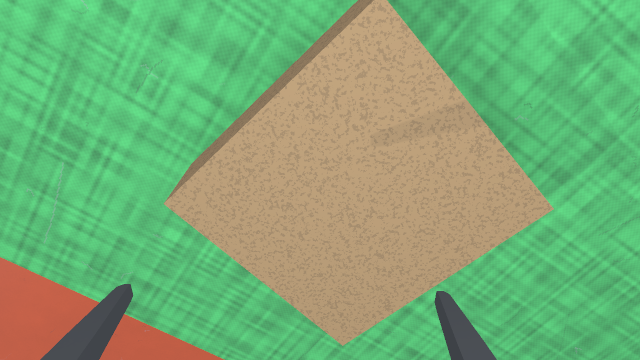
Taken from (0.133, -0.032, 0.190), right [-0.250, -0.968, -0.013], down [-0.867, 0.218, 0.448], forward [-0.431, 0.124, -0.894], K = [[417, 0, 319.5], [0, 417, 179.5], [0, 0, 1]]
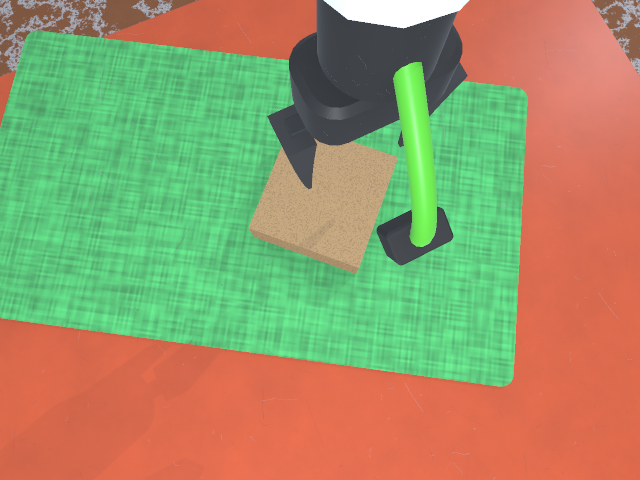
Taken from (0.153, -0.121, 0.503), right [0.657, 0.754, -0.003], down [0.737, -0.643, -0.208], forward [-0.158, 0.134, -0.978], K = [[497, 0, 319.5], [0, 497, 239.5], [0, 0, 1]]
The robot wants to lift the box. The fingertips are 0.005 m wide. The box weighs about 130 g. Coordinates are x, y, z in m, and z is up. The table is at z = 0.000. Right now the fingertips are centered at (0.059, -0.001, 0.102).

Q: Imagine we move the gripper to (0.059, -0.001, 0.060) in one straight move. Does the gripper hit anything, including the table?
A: No

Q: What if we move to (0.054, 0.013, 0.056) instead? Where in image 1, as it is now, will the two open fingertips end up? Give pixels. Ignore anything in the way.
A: (155, 226) and (374, 230)

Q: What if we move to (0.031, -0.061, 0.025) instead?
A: (352, 196) and (539, 200)
